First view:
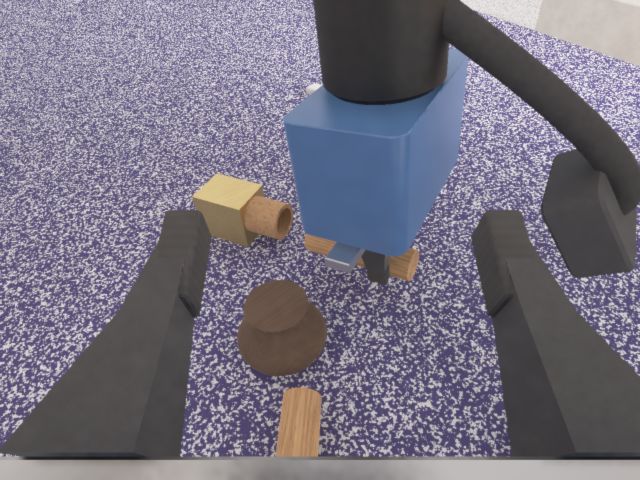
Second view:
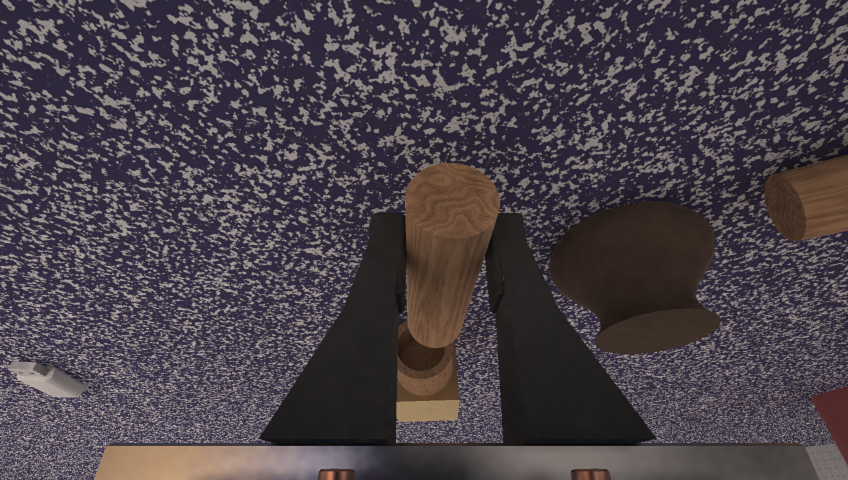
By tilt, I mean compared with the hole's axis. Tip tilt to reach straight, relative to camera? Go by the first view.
6° toward the camera.
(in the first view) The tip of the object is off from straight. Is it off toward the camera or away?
away
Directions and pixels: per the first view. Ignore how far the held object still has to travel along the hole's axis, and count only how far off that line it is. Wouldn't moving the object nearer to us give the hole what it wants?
No
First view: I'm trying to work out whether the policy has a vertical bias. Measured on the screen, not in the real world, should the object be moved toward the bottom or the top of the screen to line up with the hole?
Top
